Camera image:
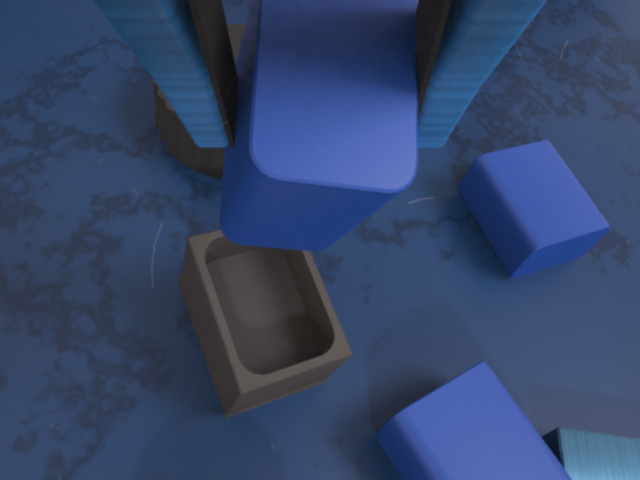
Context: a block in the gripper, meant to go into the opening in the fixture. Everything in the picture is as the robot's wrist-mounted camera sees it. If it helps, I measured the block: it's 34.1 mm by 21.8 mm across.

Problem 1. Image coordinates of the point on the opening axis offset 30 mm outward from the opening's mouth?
(292, 247)
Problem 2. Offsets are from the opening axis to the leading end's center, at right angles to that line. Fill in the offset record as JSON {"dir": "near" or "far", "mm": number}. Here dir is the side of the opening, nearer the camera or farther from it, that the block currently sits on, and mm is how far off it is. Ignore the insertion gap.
{"dir": "far", "mm": 6.1}
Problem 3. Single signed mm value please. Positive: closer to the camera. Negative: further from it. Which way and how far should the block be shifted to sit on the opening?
6.1
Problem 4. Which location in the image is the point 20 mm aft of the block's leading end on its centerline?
(306, 118)
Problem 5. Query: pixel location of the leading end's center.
(282, 160)
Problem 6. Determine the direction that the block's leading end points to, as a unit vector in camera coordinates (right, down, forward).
[-0.26, 0.20, 0.95]
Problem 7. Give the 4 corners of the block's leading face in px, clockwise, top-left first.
(231, 68), (341, 86), (334, 253), (217, 242)
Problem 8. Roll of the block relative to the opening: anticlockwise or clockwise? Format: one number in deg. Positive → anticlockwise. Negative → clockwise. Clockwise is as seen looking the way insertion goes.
-21
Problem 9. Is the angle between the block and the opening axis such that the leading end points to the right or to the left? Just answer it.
left
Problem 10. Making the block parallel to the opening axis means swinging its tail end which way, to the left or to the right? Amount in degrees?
5° left
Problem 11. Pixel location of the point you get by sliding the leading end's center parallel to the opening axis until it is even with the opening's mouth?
(247, 262)
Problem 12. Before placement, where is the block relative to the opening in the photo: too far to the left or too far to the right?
It's too far to the left.
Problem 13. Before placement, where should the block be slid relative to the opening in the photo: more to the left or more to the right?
It should be slid more to the right.
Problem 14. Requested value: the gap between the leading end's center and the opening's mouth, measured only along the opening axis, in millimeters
49.9
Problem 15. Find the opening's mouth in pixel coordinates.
(269, 295)
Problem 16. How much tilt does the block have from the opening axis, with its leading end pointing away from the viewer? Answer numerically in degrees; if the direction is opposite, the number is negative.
12
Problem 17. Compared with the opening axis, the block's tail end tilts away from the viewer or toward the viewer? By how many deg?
12° toward
